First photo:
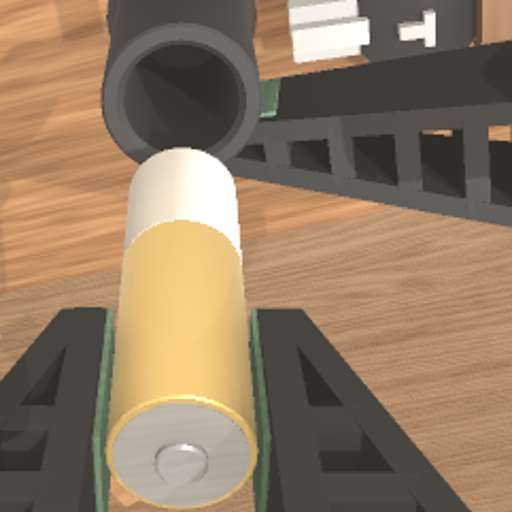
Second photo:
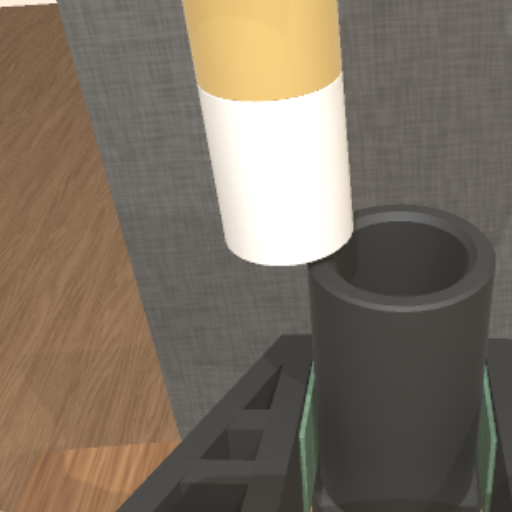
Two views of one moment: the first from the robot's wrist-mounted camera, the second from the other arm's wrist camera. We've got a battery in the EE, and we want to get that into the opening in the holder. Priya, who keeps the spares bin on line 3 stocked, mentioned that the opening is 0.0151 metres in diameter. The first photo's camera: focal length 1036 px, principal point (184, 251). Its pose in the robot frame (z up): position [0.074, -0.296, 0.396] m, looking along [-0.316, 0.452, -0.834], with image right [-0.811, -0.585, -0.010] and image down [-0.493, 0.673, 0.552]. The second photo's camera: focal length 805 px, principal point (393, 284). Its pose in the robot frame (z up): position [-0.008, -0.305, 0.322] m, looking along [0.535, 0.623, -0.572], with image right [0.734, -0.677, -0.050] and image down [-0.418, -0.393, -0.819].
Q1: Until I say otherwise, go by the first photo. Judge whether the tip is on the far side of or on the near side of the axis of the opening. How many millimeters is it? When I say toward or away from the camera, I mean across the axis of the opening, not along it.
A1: Far side, 12.7 mm
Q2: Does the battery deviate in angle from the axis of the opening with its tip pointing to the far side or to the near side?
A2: Near side
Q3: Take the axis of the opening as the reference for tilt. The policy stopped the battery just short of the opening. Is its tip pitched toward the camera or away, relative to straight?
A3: Its tip is pitched toward the camera.
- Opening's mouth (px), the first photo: (181, 103)
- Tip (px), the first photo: (182, 194)
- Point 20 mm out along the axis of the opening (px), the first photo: (181, 170)
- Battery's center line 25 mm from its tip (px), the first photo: (182, 302)
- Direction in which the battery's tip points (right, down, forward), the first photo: [0.00, -0.53, 0.85]
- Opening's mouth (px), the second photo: (401, 250)
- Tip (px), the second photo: (290, 232)
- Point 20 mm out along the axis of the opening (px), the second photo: (405, 77)
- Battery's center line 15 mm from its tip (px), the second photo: (274, 107)
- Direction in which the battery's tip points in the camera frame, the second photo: [0.03, 0.81, 0.58]
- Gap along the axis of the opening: 0.6 mm
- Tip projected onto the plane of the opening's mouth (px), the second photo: (290, 237)
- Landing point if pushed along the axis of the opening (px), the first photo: (182, 192)
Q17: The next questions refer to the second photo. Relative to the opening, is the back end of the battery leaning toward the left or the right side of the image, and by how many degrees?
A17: Toward the left side, 2 degrees
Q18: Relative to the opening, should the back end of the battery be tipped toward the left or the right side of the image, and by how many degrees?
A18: Toward the right side, 2 degrees
